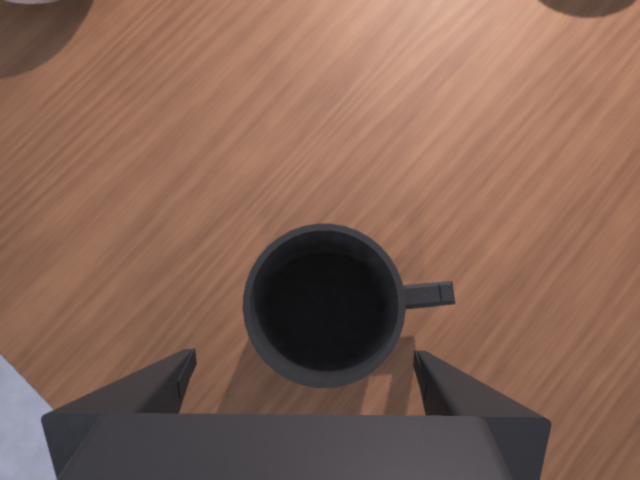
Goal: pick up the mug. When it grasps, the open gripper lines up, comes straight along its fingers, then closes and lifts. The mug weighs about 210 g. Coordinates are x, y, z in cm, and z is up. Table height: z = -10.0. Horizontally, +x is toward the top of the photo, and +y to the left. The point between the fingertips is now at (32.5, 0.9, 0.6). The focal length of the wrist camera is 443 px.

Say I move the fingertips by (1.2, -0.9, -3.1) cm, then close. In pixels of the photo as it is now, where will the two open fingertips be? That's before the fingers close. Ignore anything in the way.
(234, 326) and (419, 327)

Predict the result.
It's held firmly, and lifts cleanly.

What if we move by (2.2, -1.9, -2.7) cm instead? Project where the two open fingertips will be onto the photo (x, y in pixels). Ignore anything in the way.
(252, 304) and (440, 305)

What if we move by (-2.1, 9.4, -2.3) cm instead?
(10, 398) and (204, 400)

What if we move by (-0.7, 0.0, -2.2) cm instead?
(209, 366) and (405, 367)

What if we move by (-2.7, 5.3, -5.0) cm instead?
(120, 401) and (294, 402)

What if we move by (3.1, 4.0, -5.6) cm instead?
(157, 290) and (320, 291)

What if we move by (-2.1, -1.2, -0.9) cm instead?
(227, 405) and (440, 407)

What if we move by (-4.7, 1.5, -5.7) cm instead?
(195, 438) and (368, 439)

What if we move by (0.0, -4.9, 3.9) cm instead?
(308, 365) and (584, 367)
